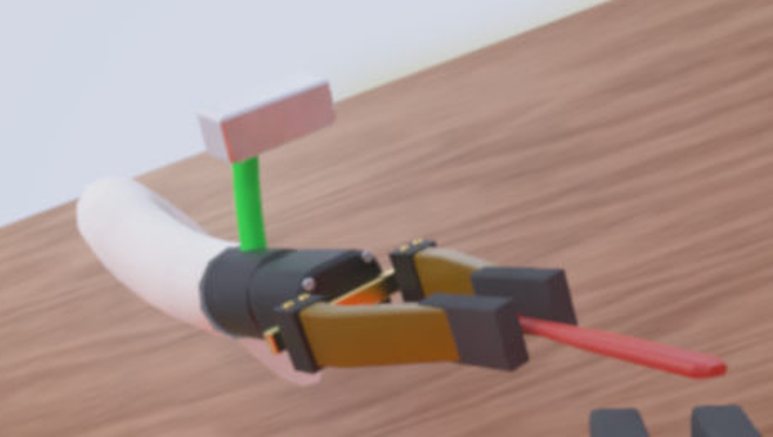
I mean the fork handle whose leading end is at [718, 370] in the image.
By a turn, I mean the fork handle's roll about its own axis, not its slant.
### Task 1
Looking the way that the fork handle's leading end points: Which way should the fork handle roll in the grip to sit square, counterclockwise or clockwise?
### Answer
clockwise
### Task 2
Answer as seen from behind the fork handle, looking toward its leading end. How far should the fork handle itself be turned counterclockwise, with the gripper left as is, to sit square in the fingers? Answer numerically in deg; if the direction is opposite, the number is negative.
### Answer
-19
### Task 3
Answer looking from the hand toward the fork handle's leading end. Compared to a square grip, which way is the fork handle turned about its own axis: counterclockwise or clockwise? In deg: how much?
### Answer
19° counterclockwise
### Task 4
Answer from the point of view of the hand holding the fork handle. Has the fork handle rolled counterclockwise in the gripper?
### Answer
yes
